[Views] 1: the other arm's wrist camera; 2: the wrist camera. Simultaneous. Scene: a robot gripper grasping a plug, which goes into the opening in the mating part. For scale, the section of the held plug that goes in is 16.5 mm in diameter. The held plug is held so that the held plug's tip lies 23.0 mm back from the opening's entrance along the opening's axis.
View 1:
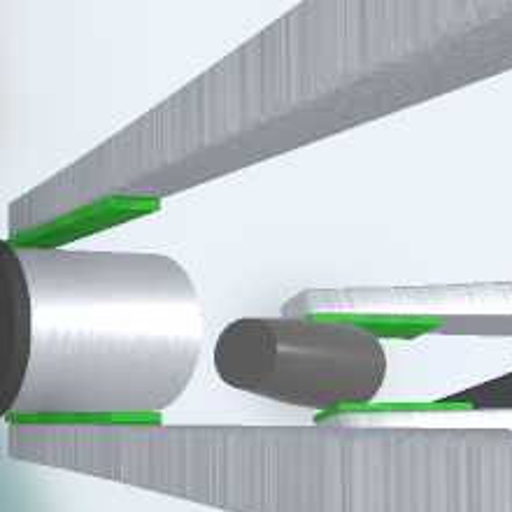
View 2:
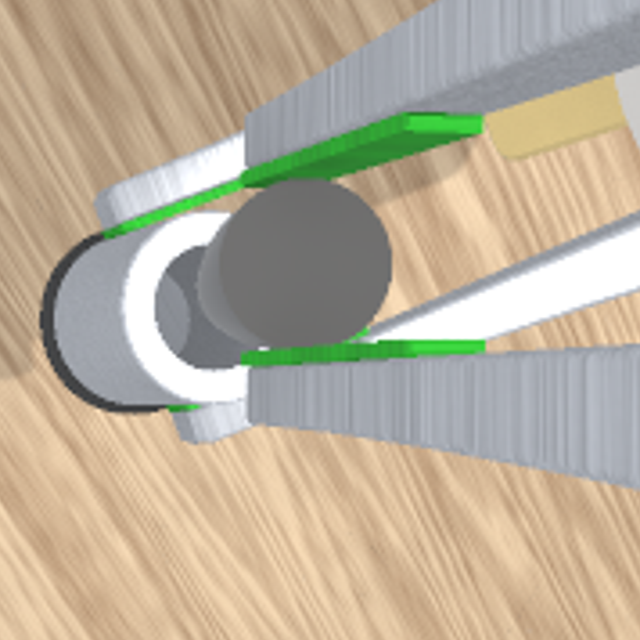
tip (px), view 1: (244, 353)
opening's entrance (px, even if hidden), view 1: (150, 333)
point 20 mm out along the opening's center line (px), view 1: (247, 335)
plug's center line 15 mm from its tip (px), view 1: (295, 361)
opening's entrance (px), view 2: (213, 307)
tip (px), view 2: (250, 285)
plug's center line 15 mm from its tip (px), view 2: (275, 275)
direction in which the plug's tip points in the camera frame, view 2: [0.01, -0.01, 1.00]
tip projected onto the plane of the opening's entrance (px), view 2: (178, 298)
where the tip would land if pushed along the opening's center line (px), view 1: (135, 352)

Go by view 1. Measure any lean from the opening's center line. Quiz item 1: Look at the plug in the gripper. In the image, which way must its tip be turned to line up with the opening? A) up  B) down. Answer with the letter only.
B

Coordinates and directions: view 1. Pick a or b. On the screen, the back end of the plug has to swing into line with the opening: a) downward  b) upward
b

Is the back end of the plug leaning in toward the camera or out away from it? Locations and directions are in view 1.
away

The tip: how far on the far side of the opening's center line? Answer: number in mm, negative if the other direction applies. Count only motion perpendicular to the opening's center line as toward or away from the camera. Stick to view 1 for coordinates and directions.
4.1

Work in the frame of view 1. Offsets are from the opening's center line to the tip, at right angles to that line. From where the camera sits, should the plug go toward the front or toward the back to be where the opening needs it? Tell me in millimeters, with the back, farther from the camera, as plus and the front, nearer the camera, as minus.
-4.1 mm
